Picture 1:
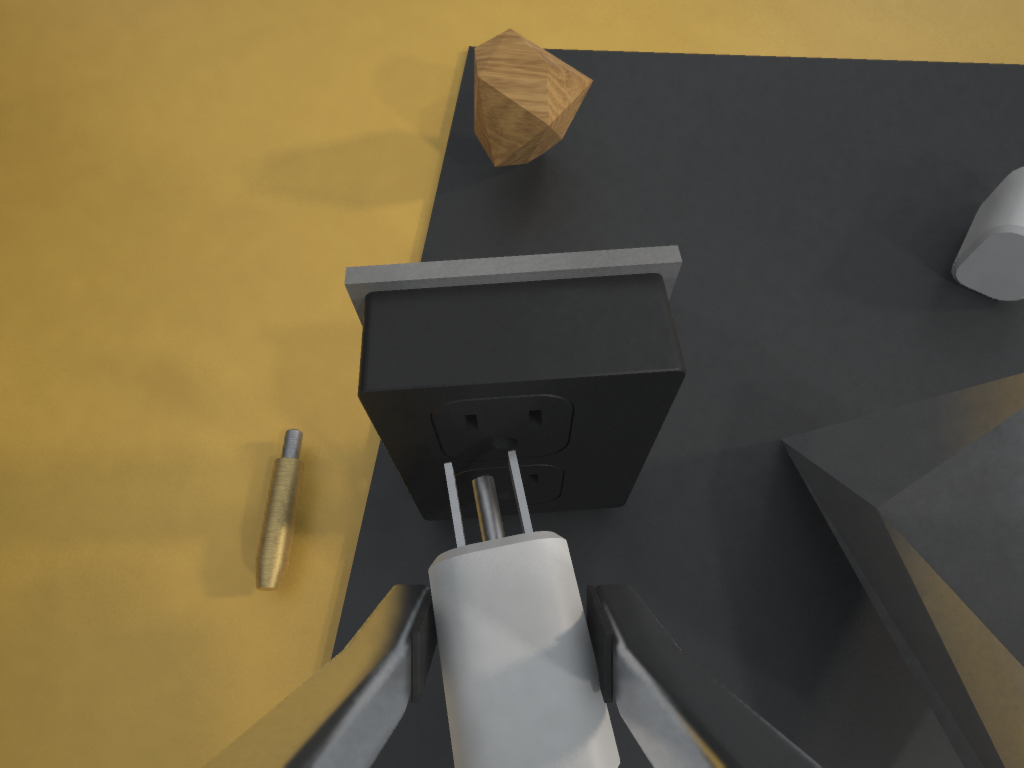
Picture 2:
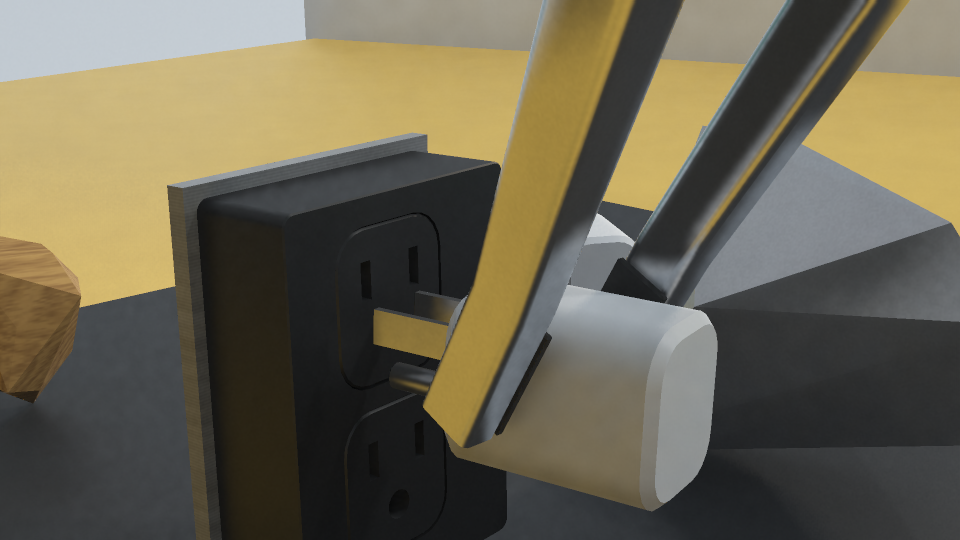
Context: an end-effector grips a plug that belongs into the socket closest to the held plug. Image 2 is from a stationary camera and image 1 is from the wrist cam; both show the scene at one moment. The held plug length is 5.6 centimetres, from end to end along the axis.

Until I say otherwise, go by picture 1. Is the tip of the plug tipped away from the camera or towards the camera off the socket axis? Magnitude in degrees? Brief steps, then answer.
If it were straight, the plug would be seen about 69° from end-on
It's seen about 71° from end-on
Its back end leans 71 - 69 = 2° away from the camera, so its tip points towards the camera
So: towards, 2°

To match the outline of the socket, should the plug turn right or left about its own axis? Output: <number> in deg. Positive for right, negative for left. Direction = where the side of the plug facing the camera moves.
-1

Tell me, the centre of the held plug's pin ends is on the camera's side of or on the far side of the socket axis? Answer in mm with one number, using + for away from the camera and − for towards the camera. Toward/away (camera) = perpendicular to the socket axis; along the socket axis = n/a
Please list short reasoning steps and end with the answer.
Picture 1: tip at (481, 468), socket at (504, 431)
Picture 2: tip at (394, 343), socket at (391, 300)
Let g be the gap along the axis, d the offset away from picture 1's camera, and s the offset to the right in picture 1
s ≈ -5.2 mm
In picture 1 it looks 7.4 mm out along the axis: 0.91 g + 0.42 d + 0.01 s = 7.4
In picture 2 it looks 7.4 mm across the axis (down is positive): 0.94 d - 0.35 s = 7.4
Solving: g = 5.4 mm, d = 5.9 mm
So: 5.9
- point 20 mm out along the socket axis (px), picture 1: (510, 528)
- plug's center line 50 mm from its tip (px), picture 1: (532, 742)
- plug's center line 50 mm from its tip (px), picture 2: (651, 404)
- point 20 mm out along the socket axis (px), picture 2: (476, 319)
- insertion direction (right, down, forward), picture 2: [-0.78, -0.15, 0.61]
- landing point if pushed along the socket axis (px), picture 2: (372, 338)
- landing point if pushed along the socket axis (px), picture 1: (480, 444)

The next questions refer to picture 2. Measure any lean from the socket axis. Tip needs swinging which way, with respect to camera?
Away from the camera.
